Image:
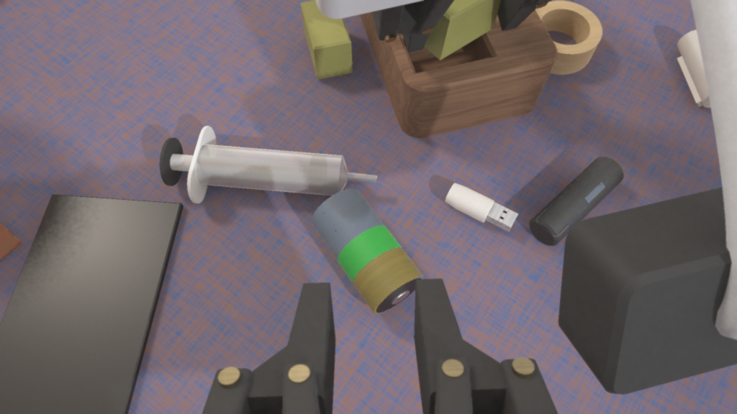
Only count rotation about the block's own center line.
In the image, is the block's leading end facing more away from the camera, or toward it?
away
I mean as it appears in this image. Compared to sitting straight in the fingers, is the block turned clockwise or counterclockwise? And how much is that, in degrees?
24° counterclockwise
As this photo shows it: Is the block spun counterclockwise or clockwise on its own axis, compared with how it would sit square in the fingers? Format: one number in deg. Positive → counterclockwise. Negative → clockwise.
+24
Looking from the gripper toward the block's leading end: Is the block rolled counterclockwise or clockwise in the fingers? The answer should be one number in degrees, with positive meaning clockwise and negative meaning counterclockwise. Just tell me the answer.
-24
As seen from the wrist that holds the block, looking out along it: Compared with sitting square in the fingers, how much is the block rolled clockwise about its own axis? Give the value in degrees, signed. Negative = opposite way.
-24
